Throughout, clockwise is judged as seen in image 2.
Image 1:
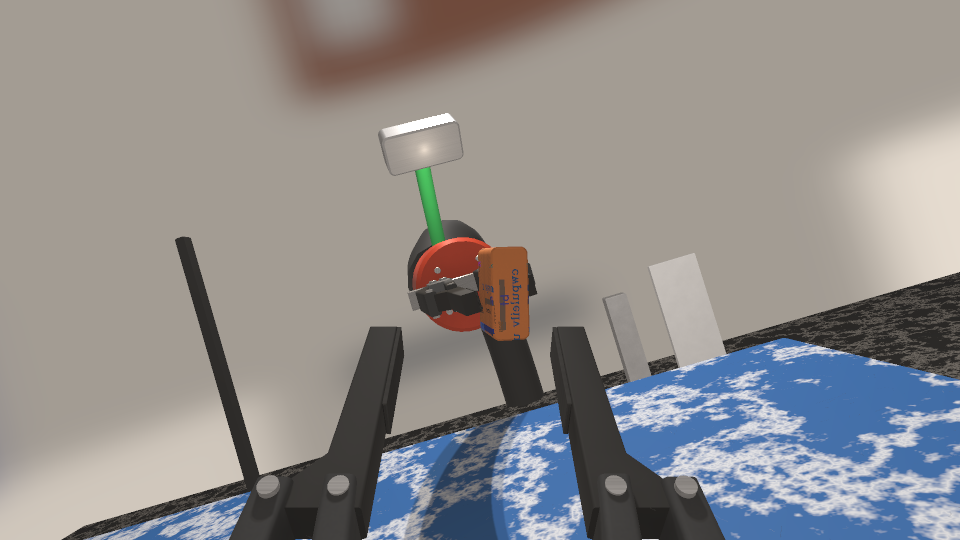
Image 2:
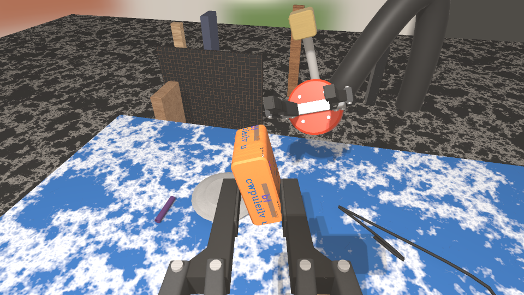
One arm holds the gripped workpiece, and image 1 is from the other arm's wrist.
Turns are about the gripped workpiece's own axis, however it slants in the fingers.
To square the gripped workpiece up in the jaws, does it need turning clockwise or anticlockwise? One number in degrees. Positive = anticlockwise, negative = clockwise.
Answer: -15
